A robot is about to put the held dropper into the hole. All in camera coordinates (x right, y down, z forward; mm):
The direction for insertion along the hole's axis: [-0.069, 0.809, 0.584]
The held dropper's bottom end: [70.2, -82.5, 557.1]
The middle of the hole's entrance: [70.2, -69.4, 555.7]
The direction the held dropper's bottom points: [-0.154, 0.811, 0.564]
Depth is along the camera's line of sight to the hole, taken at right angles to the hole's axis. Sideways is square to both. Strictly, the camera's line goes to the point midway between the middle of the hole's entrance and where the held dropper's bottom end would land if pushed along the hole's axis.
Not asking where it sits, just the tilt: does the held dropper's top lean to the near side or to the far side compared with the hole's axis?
Far side
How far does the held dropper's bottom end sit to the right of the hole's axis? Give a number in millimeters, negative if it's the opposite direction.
-2
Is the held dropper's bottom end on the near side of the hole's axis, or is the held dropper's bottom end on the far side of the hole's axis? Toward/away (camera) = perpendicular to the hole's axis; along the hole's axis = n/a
Far side
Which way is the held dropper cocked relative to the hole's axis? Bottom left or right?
Left
